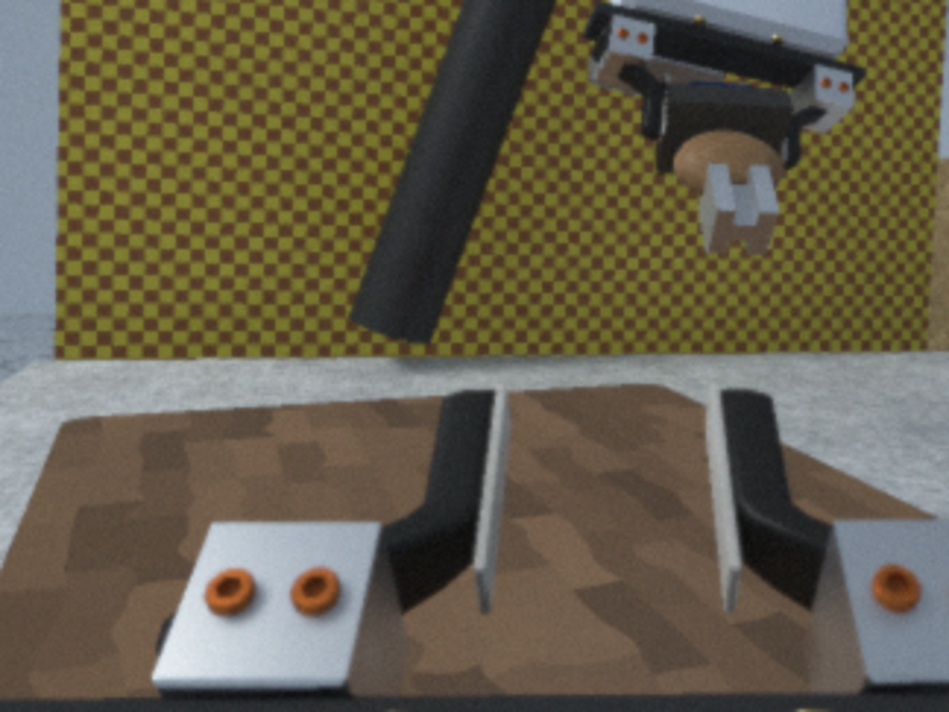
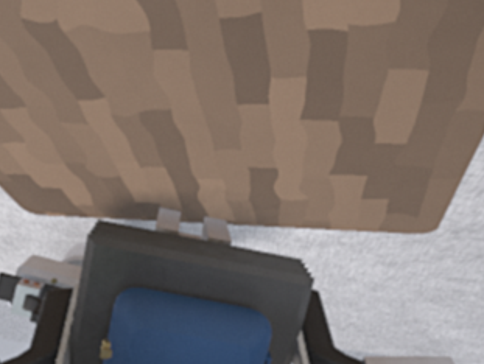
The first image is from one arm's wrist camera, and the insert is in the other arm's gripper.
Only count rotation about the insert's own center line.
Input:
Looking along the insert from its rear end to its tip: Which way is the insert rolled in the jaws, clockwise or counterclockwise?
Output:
Clockwise
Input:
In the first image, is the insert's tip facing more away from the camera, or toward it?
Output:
Toward
